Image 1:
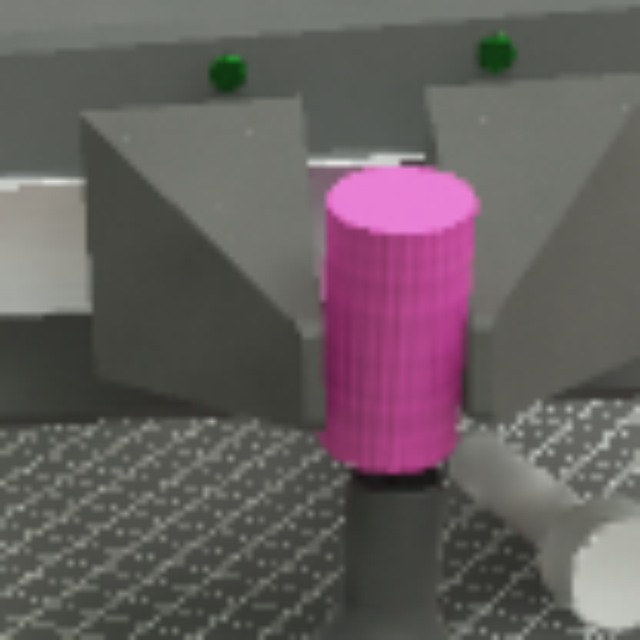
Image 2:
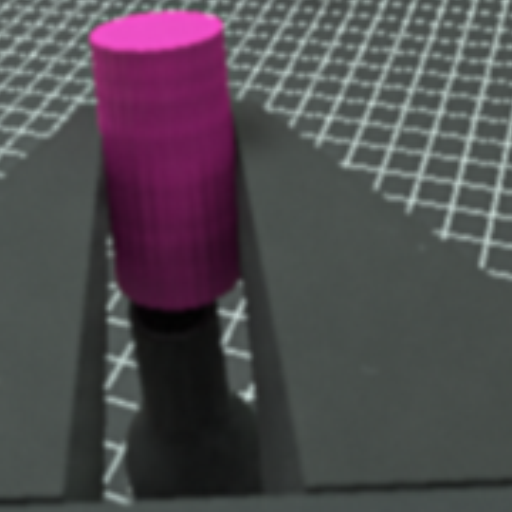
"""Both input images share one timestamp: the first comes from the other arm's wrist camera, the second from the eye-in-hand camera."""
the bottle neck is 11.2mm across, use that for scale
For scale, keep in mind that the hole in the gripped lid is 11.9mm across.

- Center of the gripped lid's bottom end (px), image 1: (387, 434)
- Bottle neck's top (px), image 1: (397, 476)
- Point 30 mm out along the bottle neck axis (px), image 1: (417, 222)
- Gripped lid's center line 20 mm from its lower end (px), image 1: (396, 282)
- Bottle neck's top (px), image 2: (172, 305)
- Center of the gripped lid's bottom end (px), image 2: (179, 273)
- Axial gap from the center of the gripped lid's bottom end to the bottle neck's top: 5.0 mm
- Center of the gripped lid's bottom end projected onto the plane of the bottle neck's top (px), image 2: (184, 305)
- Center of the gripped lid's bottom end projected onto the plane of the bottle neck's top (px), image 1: (383, 475)

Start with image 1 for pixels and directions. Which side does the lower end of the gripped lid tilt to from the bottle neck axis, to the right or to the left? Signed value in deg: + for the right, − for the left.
0.7

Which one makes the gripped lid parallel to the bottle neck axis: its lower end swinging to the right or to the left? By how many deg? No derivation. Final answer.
0.7° left

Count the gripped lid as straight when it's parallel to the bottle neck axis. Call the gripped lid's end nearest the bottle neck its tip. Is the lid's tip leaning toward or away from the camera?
It's leaning away from the camera.

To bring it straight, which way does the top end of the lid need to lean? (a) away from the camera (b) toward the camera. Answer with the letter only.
a

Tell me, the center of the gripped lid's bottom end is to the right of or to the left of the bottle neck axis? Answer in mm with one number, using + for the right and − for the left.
-1.5

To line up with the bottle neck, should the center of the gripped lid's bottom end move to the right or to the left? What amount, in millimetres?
1.5 mm right
